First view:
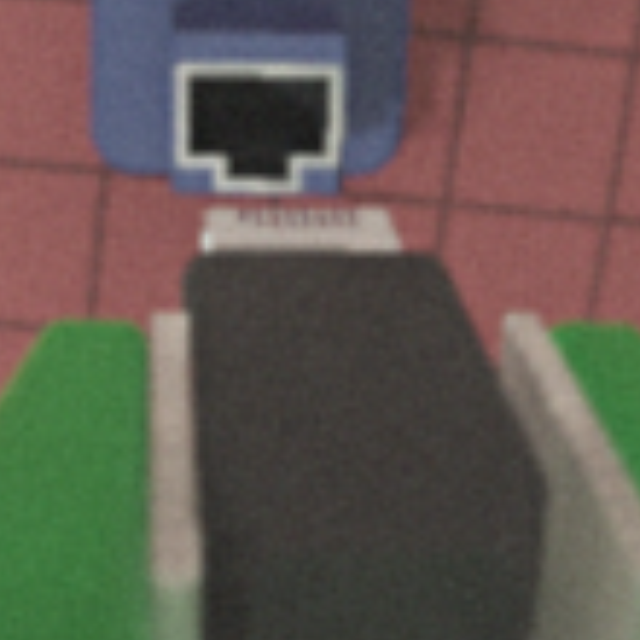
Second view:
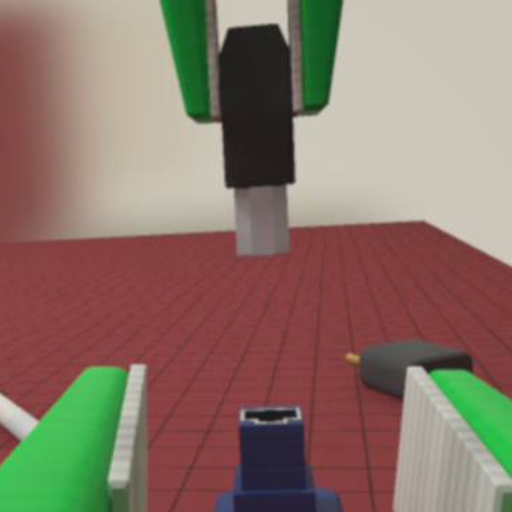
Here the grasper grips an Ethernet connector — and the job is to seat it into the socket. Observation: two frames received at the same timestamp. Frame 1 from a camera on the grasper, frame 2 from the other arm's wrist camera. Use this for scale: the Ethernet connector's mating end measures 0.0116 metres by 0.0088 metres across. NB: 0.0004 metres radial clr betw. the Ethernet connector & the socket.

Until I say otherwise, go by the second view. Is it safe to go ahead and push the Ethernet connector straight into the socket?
Yes. It's lined up and straight, so push it straight in.
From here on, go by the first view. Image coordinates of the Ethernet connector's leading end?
(293, 256)
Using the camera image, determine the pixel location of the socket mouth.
(259, 115)
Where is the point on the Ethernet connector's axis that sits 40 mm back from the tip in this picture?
(361, 542)
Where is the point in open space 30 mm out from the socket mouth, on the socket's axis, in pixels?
(284, 220)
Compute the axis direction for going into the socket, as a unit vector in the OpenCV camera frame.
[0.01, -0.31, 0.95]
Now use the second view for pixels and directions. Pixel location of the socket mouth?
(270, 414)
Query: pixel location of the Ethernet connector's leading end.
(263, 253)
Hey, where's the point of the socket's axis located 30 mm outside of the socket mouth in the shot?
(264, 288)
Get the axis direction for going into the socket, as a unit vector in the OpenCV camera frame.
[0.07, 0.98, 0.19]
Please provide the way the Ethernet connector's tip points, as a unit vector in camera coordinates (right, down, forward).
[0.07, 0.98, 0.19]
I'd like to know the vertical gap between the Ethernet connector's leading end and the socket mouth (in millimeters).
38 mm
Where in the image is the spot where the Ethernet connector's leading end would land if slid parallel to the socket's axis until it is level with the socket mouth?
(270, 414)
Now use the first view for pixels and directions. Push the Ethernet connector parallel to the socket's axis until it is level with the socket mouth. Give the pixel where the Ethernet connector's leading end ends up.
(259, 115)
